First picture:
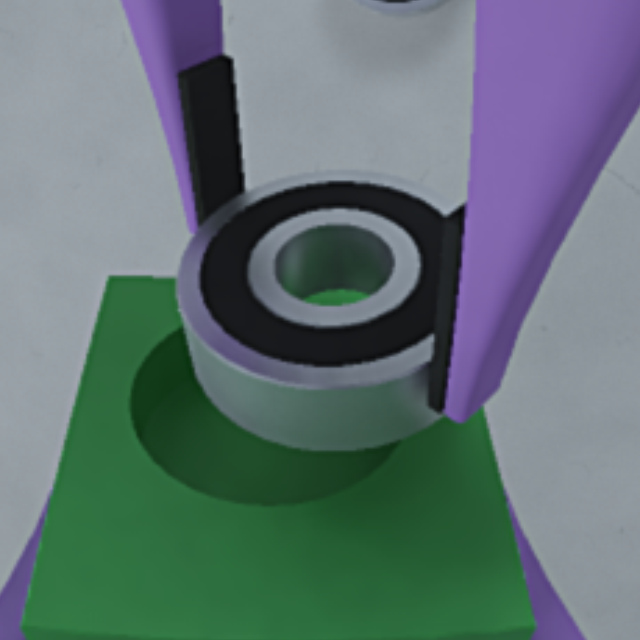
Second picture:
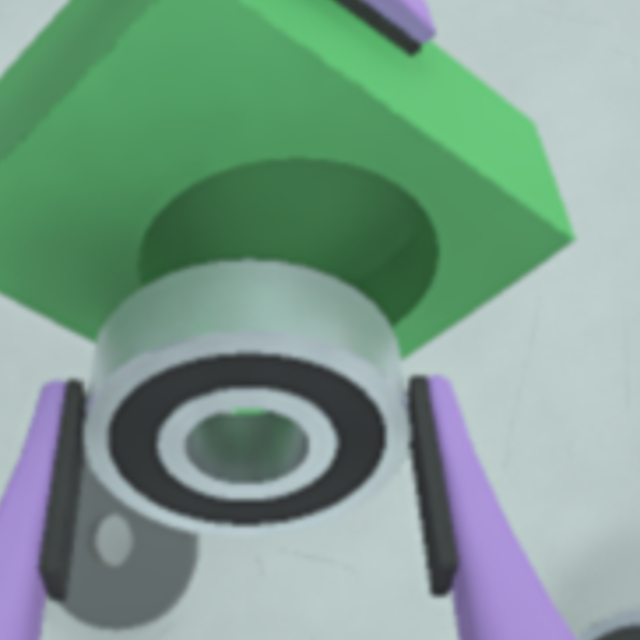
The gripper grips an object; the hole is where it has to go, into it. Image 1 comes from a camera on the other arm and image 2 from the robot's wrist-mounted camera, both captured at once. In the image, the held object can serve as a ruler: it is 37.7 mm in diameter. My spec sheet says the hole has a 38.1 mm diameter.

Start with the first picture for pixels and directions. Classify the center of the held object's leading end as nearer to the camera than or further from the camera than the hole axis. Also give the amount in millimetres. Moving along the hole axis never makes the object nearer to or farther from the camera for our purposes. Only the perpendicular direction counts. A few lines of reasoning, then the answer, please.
The first picture: leading end at [338, 329], hole at [269, 393]
The second picture: leading end at [246, 376], hole at [289, 269]
Let g be the gap along the axis, d the offset away from the first picture's camera, and s the offset to the right in the first picture
s ≈ 8.7 mm
In the first picture it looks 8.0 mm out along the axis: 0.69 g + 0.72 d - 0.04 s = 8.0
In the second picture it looks -6.0 mm across the axis (right is positive): 0.67 d - 0.74 s = -6.0
Solving: g = 11.4 mm, d = 0.7 mm
Answer: 0.7 mm further
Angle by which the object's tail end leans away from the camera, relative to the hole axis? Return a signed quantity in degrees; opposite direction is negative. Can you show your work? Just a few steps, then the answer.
If it were straight, the object would be seen about 48° from end-on
It's seen about 43° from end-on
Its tail end leans 48 - 43 = 5° nearer to the camera, so its leading end points further from the camera
Answer: -5
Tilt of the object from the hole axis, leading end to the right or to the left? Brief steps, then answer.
Leading end at [338, 329]
10 mm back along its center line: [334, 272]
If it were straight, that would be at [341, 267]
The difference has a component of 7.2 px to the left
At about 8.38 px/mm, that's 7.2 / 8.38 = 0.9 mm
Its tail end leans asin(0.9 / 10) = 5° that way, so its leading end points to the right
Answer: right
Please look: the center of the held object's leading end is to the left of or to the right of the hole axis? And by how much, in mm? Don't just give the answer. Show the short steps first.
Leading end at [338, 329], hole at [269, 393]
Gap along the axis ≈ 11.5 mm
Pushed straight in, it lands at [334, 391]
Its miss has a component of 64.5 px to the right
Scale that way ≈ 7.39 px/mm
Offset = 64.5 / 7.39 = 8.7 mm
Answer: 8.7 mm right
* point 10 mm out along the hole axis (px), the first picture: [269, 339]
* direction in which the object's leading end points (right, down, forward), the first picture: [0.09, 0.83, 0.55]
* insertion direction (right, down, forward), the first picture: [0.00, 0.88, 0.48]
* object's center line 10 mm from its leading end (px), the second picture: [247, 437]
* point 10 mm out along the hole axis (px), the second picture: [293, 331]
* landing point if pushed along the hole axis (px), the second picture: [244, 304]
